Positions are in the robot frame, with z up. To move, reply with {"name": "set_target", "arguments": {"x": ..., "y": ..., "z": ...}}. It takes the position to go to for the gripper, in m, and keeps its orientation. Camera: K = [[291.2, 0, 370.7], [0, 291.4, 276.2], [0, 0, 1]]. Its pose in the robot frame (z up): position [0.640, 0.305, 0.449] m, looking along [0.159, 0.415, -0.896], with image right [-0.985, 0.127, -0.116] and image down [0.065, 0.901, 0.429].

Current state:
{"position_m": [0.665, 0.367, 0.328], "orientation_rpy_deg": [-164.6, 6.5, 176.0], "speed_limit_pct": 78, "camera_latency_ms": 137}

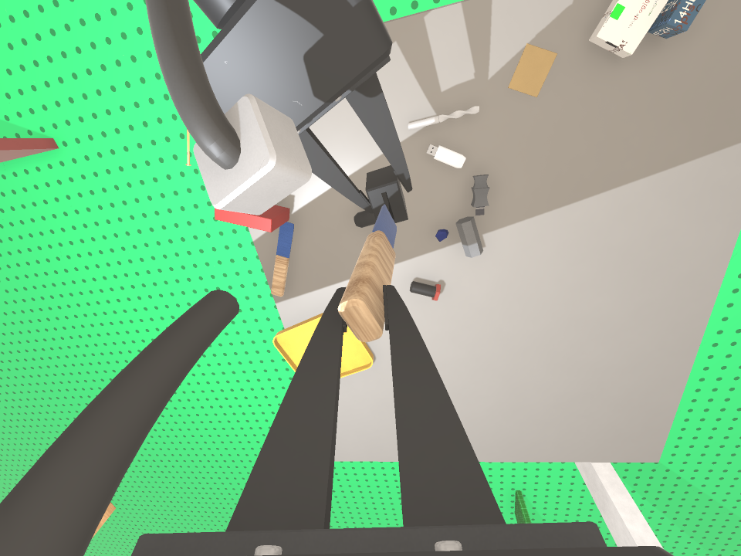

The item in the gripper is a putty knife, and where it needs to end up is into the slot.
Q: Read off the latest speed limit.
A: 78%
